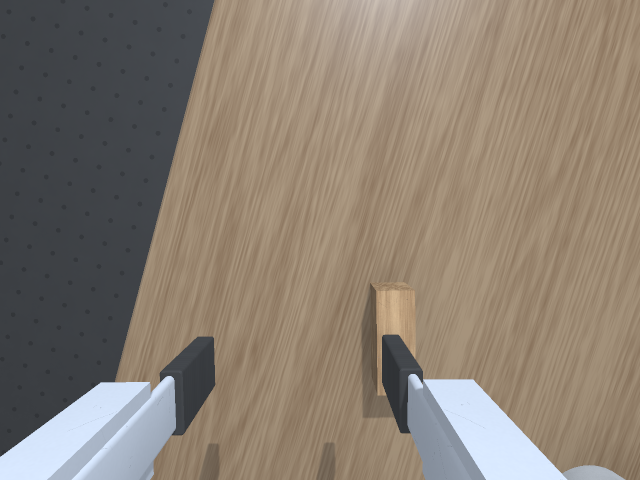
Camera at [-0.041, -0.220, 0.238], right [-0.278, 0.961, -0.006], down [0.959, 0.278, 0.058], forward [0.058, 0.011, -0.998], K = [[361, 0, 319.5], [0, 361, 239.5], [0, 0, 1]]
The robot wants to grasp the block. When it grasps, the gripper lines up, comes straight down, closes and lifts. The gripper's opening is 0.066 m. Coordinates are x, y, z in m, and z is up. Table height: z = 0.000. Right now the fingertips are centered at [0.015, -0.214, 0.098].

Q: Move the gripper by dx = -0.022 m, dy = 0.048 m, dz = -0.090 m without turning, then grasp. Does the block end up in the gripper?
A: Yes.
